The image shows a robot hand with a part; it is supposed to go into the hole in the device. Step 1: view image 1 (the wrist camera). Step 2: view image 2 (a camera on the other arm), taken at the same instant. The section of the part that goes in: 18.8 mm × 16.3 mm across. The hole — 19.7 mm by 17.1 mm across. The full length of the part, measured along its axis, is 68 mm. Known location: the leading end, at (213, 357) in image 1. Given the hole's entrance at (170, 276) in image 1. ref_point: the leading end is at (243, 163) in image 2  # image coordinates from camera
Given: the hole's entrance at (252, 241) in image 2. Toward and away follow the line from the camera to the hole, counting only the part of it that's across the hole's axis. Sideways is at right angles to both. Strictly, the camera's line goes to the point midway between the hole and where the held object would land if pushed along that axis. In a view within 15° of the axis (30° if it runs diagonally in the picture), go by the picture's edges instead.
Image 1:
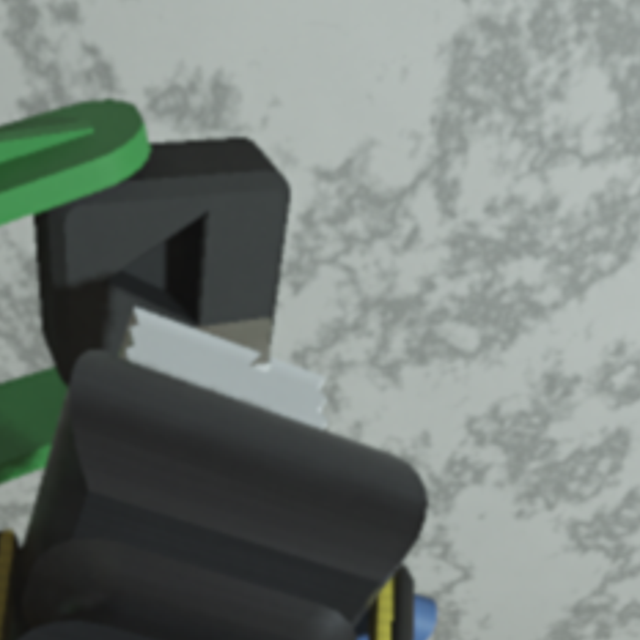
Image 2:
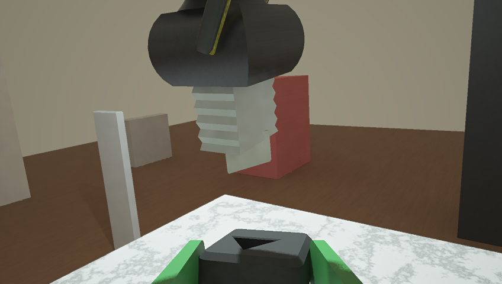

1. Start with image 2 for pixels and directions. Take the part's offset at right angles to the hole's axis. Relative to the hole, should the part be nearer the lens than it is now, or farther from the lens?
Farther

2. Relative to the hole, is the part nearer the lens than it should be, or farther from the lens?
Nearer

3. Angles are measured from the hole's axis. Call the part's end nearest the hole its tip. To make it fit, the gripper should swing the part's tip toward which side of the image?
Left

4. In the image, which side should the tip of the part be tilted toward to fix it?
Left

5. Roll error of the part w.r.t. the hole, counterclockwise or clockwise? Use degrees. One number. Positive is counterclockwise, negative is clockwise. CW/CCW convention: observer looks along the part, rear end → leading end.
-16

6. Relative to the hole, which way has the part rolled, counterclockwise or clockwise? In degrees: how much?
clockwise, 16 degrees

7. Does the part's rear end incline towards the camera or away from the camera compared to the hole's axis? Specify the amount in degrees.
towards, 21 degrees

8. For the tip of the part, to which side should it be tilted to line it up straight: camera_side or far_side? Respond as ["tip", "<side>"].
["tip", "camera_side"]

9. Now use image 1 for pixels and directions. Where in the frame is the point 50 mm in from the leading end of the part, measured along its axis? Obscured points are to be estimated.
(194, 591)

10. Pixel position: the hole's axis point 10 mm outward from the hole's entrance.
(187, 306)

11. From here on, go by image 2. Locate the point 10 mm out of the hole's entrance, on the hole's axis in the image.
(252, 215)

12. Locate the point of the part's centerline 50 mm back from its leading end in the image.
(229, 28)

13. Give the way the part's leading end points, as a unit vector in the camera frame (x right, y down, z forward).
[0.09, 0.94, 0.32]

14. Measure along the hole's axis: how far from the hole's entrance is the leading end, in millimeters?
30.4 mm

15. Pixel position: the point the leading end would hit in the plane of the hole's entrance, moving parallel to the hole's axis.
(242, 242)

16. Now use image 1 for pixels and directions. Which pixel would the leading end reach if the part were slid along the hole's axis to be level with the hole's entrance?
(156, 260)
